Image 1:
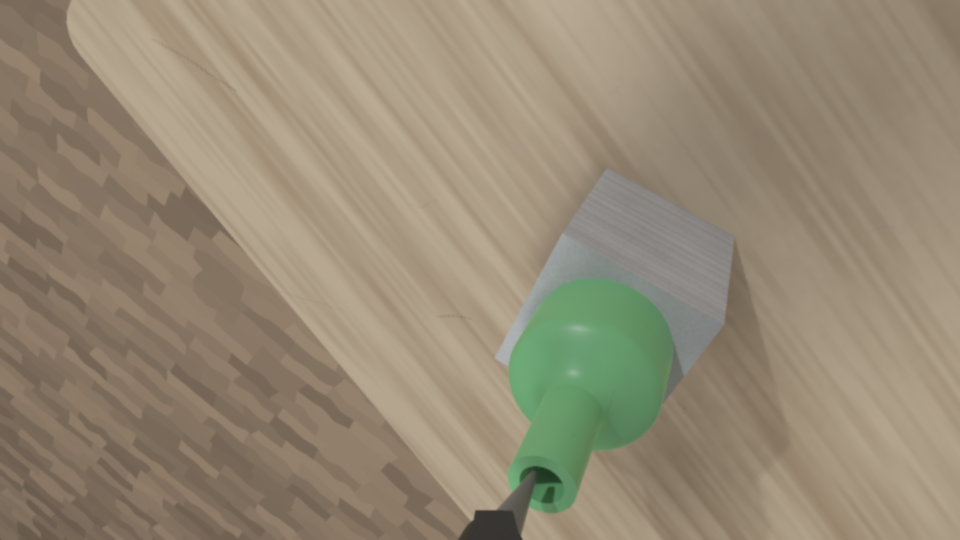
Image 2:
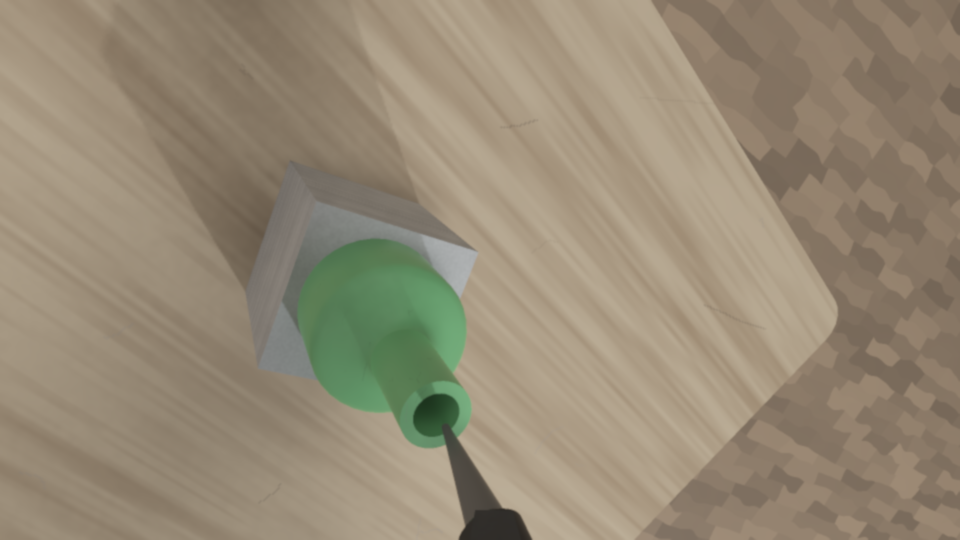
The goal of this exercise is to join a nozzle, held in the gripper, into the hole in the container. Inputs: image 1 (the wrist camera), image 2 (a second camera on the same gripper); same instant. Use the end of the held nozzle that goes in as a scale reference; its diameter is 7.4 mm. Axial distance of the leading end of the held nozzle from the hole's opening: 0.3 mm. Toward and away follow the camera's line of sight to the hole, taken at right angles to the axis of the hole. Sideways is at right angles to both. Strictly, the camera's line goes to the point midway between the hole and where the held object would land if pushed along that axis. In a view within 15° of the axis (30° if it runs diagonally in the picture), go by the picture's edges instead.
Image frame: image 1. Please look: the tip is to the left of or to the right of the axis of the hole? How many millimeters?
2.2 mm left

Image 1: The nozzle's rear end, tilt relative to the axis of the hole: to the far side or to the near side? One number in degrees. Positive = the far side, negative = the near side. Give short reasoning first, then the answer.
Tip at [533, 474]
10 mm back along its center line: [519, 500]
If it were straight, that would be at [518, 510]
The difference has a component of 8.2 px to the near side
At about 3.84 px/mm, that's 8.2 / 3.84 = 2.1 mm
Its rear end leans asin(2.1 / 10) = 12° that way, so its tip points to the far side
Answer: -12

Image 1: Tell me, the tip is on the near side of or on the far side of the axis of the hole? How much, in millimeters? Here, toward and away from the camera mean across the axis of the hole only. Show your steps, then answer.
Image 1: tip at [533, 474], hole at [541, 485]
Image 2: tip at [445, 426], hole at [436, 415]
Let g be the gap along the axis, d the offset away from image 1's camera, and s the offset to the right in image 1
s ≈ -2.2 mm
In image 1 it looks -1.2 mm out along the axis: 0.71 g + 0.7 d + 0.01 s = -1.2
In image 2 it looks 2.6 mm out along the axis: 0.57 g - 0.62 d - 0.53 s = 2.6
Solving: g = 0.3 mm, d = -2.0 mm
Answer: 2.0 mm to the near side
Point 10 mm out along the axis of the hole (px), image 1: [526, 521]
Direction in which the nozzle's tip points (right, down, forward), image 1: [0.33, -0.20, 0.92]
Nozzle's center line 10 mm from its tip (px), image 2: [461, 464]
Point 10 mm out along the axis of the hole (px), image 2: [453, 443]
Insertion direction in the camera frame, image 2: [-0.35, -0.30, 0.88]
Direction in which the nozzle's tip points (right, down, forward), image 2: [-0.33, -0.51, 0.80]
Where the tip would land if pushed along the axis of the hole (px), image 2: [444, 425]
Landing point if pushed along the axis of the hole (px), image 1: [534, 473]
